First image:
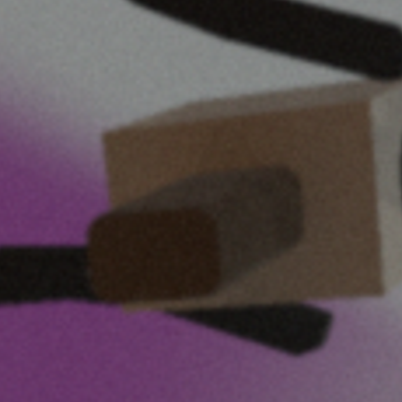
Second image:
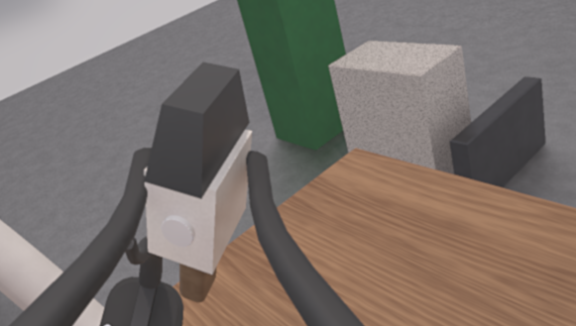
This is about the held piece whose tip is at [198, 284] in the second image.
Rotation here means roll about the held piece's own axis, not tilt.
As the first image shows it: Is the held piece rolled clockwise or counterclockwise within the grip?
Counterclockwise

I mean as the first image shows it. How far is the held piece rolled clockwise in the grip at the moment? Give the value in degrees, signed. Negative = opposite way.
-21

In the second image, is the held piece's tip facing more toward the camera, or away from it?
Away
